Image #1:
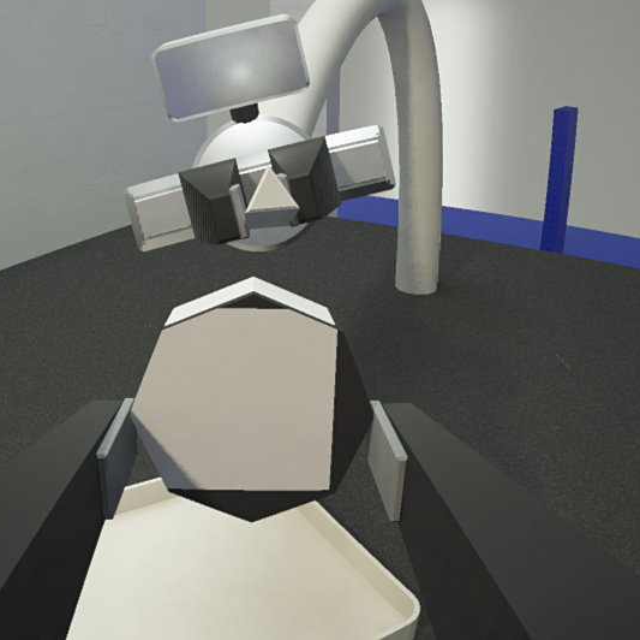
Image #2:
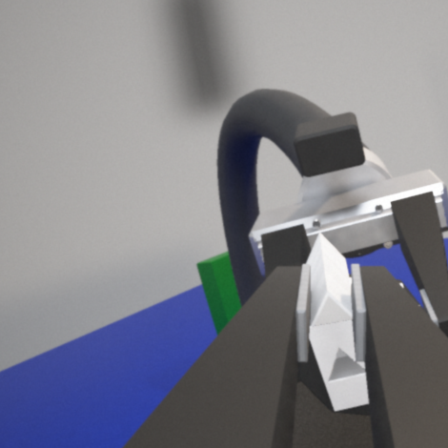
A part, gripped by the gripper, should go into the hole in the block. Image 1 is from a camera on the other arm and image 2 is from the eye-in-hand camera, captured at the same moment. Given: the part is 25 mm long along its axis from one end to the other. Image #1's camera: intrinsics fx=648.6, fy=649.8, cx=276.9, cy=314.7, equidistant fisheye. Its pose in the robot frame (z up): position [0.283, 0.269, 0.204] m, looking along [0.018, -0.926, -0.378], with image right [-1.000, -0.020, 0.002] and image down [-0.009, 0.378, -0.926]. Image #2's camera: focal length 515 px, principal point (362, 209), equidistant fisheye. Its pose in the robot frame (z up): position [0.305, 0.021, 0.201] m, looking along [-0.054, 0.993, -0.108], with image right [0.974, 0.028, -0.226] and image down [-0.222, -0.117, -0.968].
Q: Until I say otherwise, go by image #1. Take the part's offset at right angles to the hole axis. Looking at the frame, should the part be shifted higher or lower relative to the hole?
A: Lower

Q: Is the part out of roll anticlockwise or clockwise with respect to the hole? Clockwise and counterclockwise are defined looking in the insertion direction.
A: Clockwise

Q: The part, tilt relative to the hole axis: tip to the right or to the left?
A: Right

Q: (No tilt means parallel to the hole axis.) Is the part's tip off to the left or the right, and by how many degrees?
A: The right, 1.7°

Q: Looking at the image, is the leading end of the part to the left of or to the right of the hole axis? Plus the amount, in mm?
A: Left, 3.0 mm

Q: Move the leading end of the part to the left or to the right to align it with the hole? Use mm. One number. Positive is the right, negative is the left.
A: +3.0

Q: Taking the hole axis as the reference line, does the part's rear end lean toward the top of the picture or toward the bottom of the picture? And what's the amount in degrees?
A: Down, 13.1 degrees

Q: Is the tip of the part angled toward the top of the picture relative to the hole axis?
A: Yes

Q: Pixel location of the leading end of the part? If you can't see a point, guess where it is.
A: (271, 194)

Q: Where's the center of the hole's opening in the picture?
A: (287, 384)

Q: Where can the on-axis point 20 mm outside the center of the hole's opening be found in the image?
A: (283, 354)

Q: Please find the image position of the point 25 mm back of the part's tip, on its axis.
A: (265, 214)

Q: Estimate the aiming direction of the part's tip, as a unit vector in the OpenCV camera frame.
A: [0.06, 0.00, -1.00]

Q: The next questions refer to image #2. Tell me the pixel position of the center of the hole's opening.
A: (345, 368)

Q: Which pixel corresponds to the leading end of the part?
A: (323, 251)

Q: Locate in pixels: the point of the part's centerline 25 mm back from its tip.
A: (331, 312)

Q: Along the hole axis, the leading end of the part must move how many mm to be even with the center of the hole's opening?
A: 2.0 mm

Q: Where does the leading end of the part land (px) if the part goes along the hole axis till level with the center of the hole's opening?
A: (323, 248)

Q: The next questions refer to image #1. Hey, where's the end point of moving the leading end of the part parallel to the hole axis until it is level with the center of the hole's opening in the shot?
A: (271, 195)

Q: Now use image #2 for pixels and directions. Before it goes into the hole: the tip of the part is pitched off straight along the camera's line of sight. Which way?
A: Toward the lens

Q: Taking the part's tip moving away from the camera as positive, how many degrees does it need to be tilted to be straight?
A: 12.4°
